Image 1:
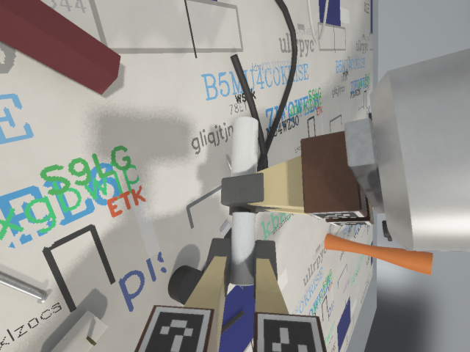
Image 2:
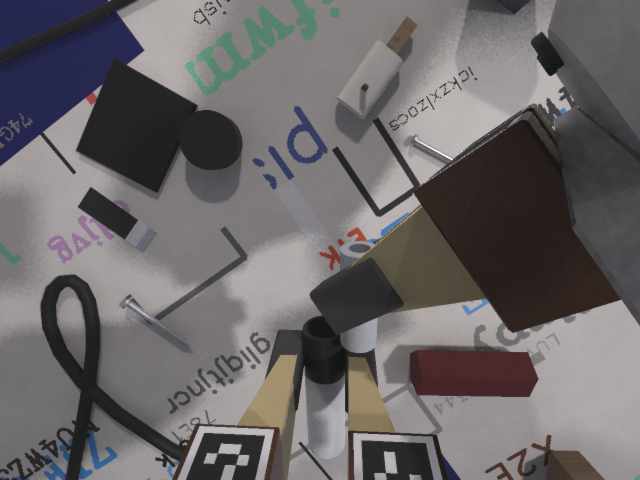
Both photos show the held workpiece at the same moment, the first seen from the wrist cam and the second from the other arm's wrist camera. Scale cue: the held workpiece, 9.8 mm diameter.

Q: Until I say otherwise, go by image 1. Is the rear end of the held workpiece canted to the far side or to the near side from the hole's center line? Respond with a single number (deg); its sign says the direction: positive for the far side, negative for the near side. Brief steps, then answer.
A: If it were straight, the held workpiece would be seen about 84° from end-on
It's seen about 84° from end-on
Its rear end leans 84 - 84 = 0°
Answer: 0
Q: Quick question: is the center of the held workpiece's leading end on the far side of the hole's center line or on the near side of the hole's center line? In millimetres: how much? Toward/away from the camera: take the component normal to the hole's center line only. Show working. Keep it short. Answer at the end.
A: Image 1: tip at (243, 213), hole at (242, 215)
Image 2: tip at (358, 341), hole at (323, 327)
Let g be the gap along the axis, d the offset away from image 1's camera, and s the offset to the right in image 1
s ≈ 0.6 mm
In image 1 it looks -1.0 mm out along the axis: 1.0 g + 0.1 d = -1.0
In image 2 it looks 9.4 mm across the axis (right is positive): -0.84 d - 0.55 s = 9.4
Solving: g = 0.2 mm, d = -11.6 mm
Answer: 11.6 mm to the near side
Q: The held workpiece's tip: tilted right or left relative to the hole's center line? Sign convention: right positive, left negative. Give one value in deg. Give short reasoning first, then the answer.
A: Tip at (243, 213)
20 mm back along its center line: (242, 263)
If it were straight, that would be at (242, 263)
The difference has a component of 0.4 px right
At about 2.48 px/mm, that's 0.4 / 2.48 = 0.2 mm
Its rear end leans asin(0.2 / 20) = 1° that way, so its tip points left
Answer: -1
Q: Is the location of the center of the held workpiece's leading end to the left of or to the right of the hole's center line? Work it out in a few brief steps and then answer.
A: Tip at (243, 213), hole at (242, 215)
Gap along the axis ≈ 0.2 mm
Pushed straight in, it lands at (243, 213)
Its miss has a component of 1.5 px right
Scale that way ≈ 2.26 px/mm
Offset = 1.5 / 2.26 = 0.7 mm
Answer: right
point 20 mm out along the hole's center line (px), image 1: (240, 260)
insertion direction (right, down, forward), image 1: [0.04, -0.97, 0.24]
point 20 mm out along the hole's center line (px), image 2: (322, 265)
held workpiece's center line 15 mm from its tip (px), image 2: (359, 293)
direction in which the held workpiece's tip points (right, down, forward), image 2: [0.03, 0.92, 0.39]
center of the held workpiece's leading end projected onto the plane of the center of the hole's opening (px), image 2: (358, 341)
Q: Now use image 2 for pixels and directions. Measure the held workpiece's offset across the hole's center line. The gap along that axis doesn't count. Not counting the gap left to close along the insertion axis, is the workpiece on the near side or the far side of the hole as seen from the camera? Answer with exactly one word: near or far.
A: near
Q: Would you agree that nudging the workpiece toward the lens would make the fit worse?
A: Yes
